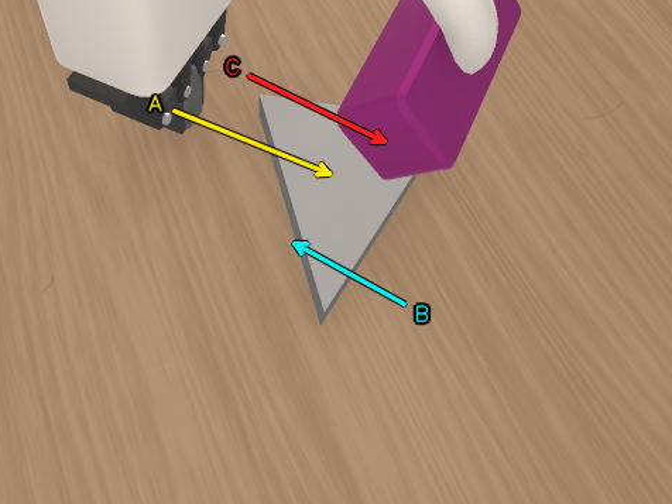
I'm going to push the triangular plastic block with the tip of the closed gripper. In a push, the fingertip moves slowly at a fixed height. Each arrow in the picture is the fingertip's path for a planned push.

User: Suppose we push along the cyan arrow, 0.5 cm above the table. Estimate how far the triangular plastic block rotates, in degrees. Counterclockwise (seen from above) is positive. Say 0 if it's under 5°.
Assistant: -37
